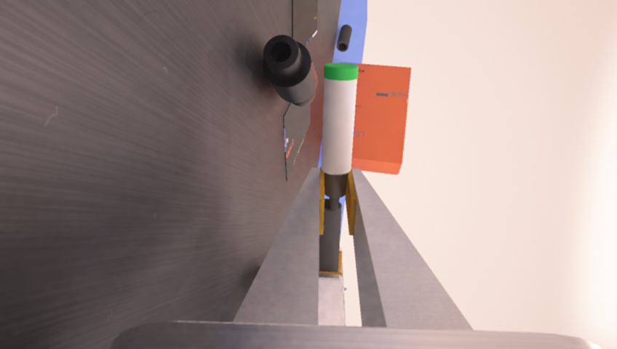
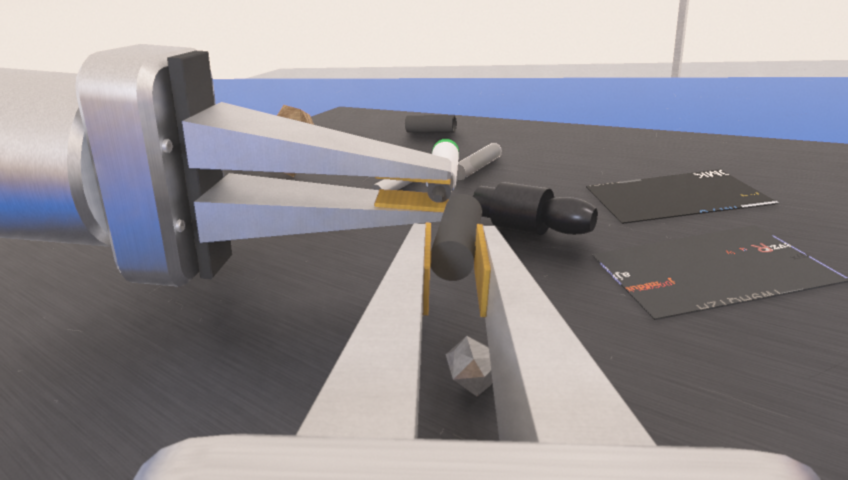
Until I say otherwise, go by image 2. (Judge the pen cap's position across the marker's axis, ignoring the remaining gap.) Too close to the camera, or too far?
Too far.
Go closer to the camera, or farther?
Closer.
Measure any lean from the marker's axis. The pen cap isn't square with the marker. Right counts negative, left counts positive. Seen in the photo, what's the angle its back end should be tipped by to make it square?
-4°
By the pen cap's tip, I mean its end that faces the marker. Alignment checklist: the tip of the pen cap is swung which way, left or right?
right
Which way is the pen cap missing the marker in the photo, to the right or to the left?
It's missing it to the right.
